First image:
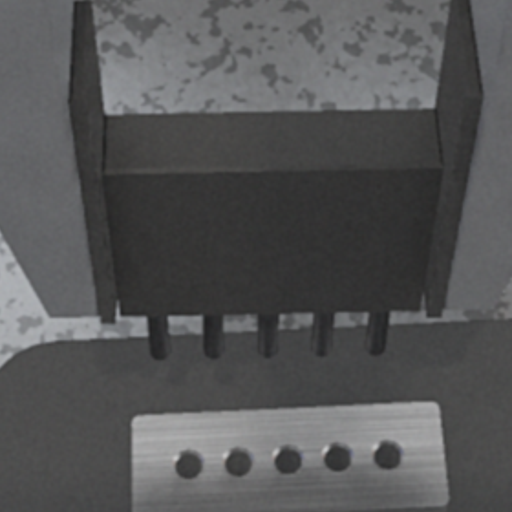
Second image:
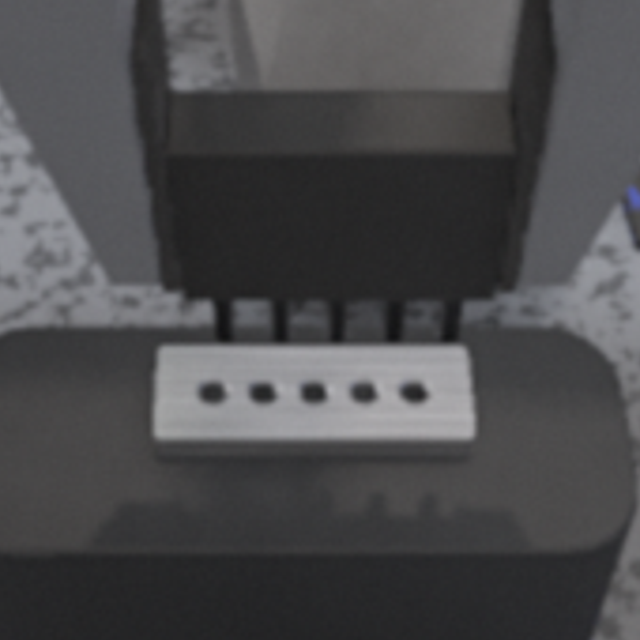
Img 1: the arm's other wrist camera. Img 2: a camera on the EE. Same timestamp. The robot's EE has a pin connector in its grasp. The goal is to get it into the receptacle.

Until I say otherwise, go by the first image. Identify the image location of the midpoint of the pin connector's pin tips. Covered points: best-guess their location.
[267, 349]
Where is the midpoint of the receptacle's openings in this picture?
[288, 460]
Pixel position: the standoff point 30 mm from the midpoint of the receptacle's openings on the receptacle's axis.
[287, 327]
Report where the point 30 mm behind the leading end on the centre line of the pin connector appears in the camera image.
[271, 144]
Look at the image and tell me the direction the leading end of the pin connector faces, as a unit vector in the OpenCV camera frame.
[0.00, 0.55, 0.84]
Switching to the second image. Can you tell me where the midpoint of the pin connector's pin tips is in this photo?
[337, 335]
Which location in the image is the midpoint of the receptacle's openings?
[314, 390]
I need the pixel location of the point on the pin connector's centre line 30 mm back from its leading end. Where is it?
[341, 126]
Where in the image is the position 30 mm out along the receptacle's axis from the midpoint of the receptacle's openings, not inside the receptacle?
[322, 186]
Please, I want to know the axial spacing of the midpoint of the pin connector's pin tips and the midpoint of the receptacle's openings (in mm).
16 mm
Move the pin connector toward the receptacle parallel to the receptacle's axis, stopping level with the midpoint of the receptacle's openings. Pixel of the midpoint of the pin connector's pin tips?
[331, 432]
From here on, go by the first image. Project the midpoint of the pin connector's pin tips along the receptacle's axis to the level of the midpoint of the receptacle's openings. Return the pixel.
[269, 415]
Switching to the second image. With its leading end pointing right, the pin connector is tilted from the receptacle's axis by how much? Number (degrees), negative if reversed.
1
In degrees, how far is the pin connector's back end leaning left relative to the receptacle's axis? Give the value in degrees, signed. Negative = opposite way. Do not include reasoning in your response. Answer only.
1
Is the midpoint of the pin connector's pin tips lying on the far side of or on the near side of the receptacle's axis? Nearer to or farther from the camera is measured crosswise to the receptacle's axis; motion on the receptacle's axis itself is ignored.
Near side
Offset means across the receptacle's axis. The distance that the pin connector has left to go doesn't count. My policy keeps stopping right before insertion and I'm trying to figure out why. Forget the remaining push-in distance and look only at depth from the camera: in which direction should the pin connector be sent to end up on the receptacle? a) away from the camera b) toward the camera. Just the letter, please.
a
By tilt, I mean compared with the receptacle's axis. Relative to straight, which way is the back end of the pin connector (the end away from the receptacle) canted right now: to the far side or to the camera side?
Camera side
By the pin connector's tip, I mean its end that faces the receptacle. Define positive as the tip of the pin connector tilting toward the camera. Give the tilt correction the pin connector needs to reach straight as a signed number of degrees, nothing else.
6
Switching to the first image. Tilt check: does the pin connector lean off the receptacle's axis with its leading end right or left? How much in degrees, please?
Left, 1 degree
